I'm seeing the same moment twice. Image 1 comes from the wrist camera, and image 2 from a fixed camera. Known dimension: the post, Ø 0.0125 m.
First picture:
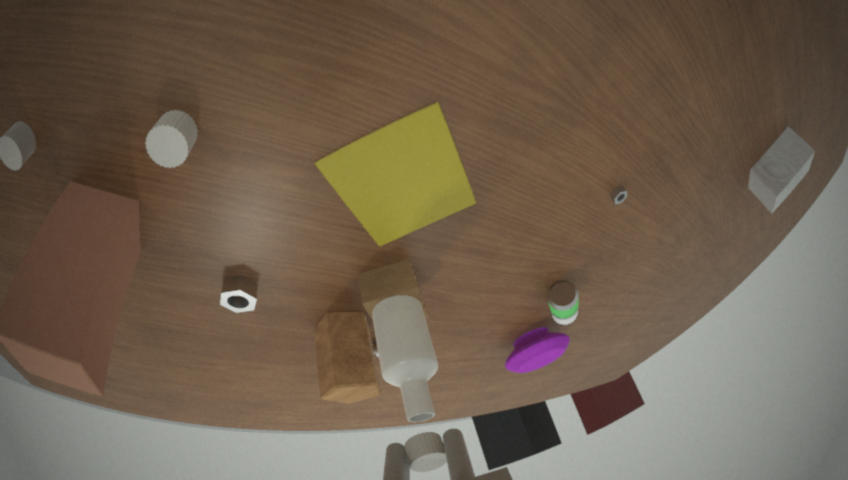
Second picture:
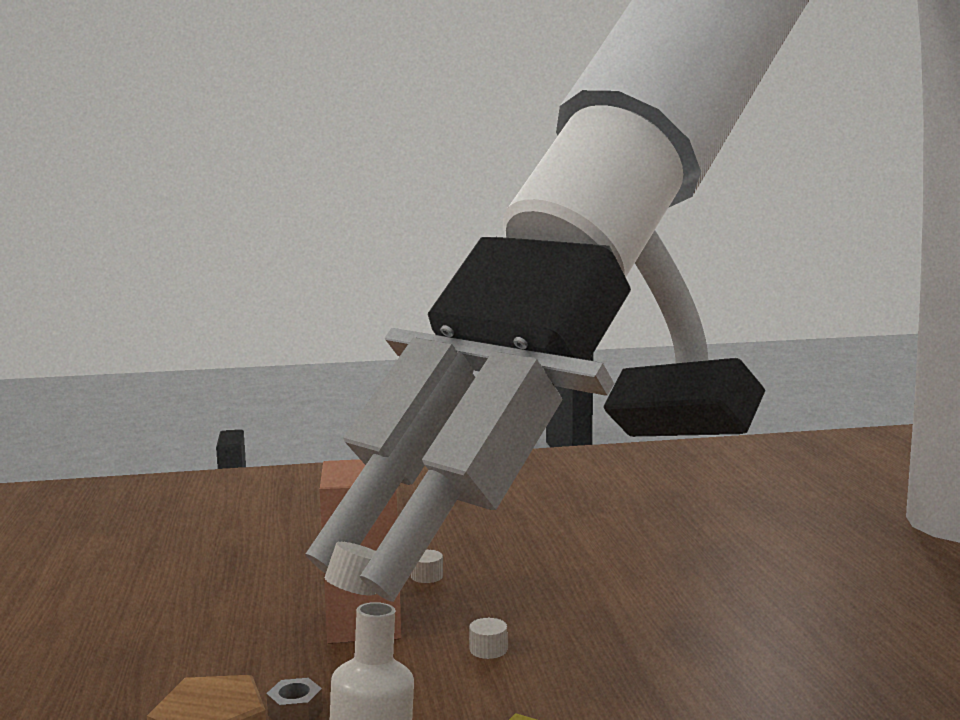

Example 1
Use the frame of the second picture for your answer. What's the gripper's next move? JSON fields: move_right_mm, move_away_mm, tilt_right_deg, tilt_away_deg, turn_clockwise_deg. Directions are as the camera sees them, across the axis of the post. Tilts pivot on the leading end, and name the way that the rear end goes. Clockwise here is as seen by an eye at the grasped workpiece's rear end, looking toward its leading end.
{"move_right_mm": 8.6, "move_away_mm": 3.8, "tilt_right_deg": -16, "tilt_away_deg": -7, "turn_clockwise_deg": 0}
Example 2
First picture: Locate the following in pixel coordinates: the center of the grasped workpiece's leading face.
(422, 442)
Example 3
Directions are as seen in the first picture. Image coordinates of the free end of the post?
(421, 417)
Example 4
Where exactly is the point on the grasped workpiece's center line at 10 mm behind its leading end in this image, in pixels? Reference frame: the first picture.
(428, 460)
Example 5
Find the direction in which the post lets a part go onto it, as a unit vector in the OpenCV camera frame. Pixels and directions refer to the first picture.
[-0.22, -0.65, 0.73]
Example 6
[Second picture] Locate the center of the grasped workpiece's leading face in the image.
(350, 585)
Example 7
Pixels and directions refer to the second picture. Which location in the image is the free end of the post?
(376, 609)
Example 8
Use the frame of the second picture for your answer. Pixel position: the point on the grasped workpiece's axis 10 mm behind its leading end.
(360, 555)
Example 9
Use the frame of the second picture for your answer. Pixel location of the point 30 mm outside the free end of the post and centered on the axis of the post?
(380, 519)
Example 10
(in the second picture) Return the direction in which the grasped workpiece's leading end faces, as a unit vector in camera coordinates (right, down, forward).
[-0.32, 0.95, -0.01]
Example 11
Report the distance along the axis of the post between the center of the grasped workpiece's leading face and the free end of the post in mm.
9 mm
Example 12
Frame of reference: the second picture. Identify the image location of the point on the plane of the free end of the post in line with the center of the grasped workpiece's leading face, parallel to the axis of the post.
(349, 613)
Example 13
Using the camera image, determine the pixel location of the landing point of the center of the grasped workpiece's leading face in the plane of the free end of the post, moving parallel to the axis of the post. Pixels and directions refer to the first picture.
(418, 424)
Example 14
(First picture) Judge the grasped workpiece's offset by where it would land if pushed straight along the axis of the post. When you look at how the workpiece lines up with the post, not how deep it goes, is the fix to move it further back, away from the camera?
No
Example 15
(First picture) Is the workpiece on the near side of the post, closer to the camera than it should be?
No
